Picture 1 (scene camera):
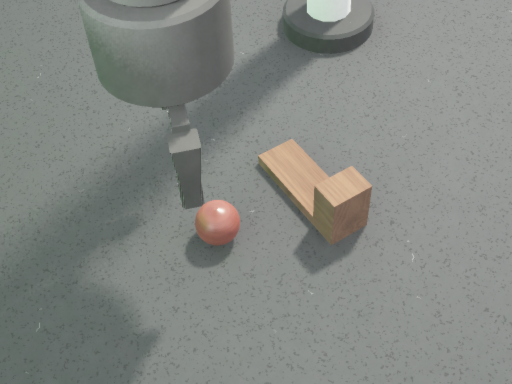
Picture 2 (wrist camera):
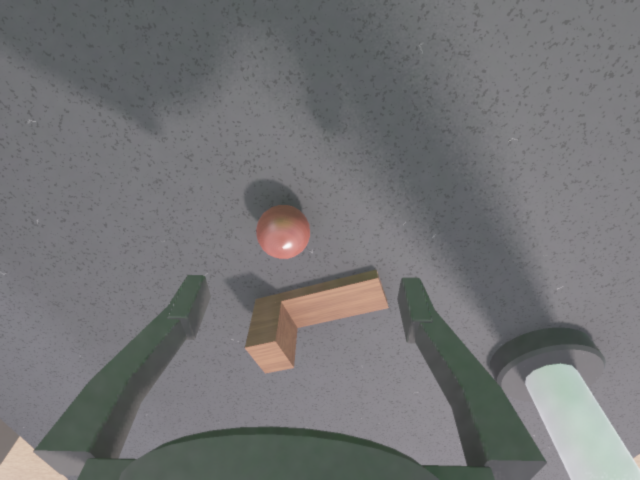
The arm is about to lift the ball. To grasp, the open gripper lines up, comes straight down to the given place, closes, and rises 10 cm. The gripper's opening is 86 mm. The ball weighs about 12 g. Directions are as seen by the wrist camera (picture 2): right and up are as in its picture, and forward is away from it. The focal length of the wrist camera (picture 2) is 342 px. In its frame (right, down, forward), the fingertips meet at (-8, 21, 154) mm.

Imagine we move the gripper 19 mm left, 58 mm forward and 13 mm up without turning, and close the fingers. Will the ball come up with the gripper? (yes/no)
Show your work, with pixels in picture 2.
Open fingertips: (208, 253) and (346, 255)
Their height above the table: 29 mm
Way in: clear.
The fingers overlap it by 4 mm from their tips.
They meet a corner or a slope.
That's too steep for friction to hold.
Answer: no

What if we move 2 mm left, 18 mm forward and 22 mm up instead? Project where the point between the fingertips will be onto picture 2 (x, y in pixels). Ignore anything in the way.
(300, 239)
